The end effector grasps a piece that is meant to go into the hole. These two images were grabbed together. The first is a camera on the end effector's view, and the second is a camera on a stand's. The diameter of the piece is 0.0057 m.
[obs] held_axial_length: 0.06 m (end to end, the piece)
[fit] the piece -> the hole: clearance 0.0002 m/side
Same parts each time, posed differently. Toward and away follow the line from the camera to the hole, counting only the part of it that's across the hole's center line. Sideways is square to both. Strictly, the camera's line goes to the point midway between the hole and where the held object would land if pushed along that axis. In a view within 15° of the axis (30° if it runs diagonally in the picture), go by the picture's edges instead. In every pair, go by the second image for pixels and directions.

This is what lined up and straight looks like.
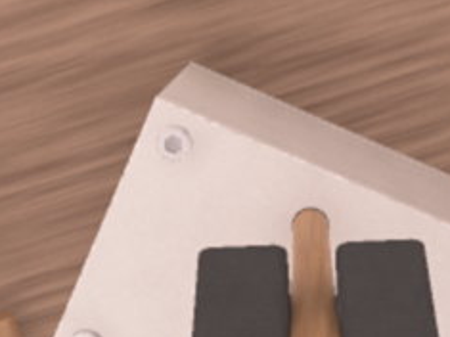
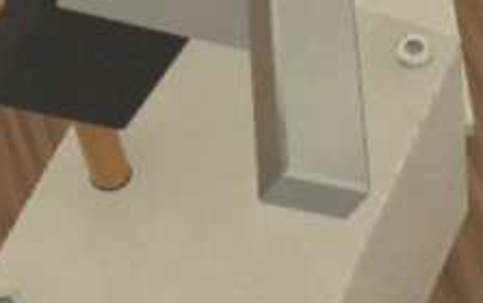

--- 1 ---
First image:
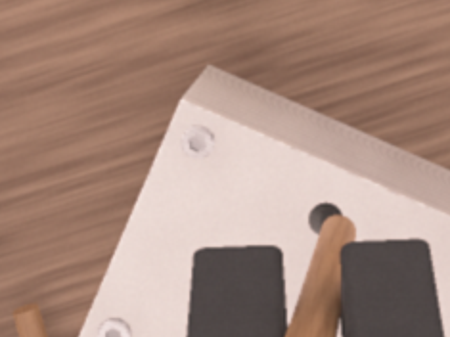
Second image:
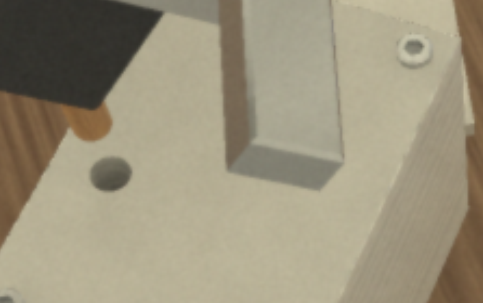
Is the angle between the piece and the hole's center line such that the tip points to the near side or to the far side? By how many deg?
5 deg to the far side
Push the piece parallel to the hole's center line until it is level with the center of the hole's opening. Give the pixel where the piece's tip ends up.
x=105, y=163

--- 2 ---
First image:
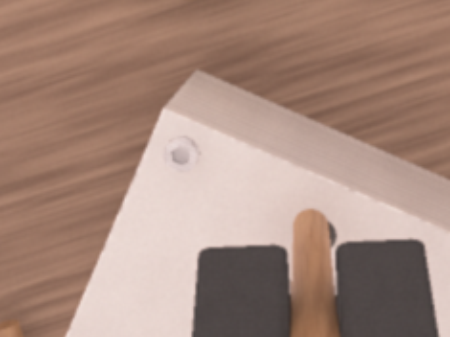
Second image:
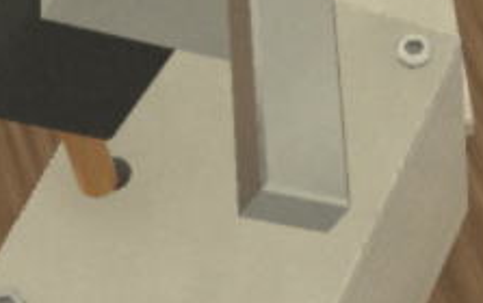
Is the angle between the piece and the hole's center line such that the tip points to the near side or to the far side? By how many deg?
0 deg
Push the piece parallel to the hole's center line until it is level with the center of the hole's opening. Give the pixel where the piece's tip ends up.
x=97, y=181
